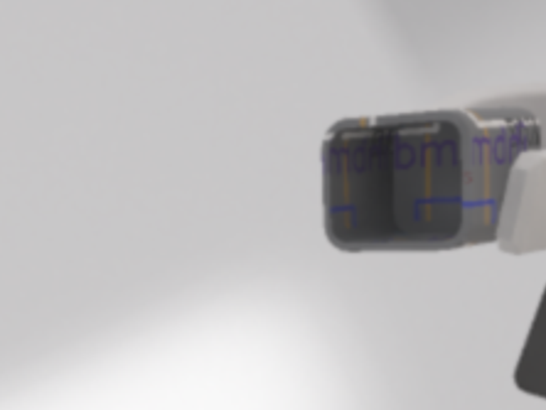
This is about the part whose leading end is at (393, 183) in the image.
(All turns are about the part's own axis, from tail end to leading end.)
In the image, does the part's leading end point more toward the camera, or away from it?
toward
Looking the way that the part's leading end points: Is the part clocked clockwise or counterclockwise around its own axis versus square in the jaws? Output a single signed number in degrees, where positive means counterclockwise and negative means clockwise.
-14
